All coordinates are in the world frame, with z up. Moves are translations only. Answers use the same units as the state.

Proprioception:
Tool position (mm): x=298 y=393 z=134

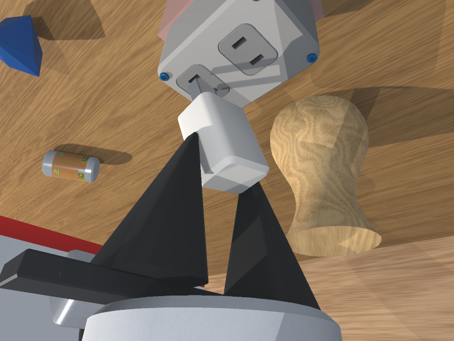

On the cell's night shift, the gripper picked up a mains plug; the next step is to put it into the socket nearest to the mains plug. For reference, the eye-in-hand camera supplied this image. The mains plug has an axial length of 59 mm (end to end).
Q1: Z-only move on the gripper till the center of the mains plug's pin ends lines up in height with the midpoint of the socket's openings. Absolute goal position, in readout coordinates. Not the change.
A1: x=298 y=393 z=130
